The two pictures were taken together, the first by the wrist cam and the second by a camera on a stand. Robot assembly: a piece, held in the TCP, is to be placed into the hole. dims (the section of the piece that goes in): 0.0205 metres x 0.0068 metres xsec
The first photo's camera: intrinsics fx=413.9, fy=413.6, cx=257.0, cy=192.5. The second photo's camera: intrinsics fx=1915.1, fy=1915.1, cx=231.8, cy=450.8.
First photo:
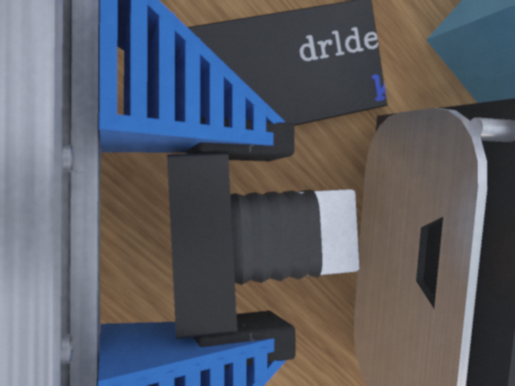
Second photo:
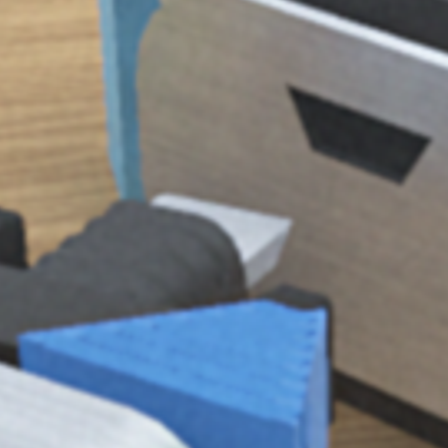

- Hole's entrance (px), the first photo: (428, 258)
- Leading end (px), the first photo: (351, 229)
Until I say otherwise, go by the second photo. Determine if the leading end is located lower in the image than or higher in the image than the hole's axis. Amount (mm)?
0.5 mm lower
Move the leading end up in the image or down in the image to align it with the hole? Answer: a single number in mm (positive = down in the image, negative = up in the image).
-0.5
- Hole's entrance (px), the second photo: (356, 139)
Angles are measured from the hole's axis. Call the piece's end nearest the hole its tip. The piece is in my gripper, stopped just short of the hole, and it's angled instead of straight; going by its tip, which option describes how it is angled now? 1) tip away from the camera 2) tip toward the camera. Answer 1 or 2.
1
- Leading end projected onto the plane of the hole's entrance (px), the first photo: (414, 229)
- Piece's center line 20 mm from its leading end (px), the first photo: (276, 234)
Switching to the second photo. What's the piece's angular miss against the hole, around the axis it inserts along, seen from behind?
8 degrees counterclockwise
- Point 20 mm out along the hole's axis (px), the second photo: (260, 205)
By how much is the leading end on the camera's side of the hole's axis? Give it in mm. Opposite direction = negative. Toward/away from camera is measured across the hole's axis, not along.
-9.2
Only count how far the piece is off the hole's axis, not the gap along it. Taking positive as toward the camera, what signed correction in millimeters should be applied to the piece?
+9.2 mm
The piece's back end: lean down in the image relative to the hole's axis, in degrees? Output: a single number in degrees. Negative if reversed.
3
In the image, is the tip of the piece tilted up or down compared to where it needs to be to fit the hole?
up
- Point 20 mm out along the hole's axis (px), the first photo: (355, 259)
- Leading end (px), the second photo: (231, 229)
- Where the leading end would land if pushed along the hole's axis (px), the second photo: (318, 170)
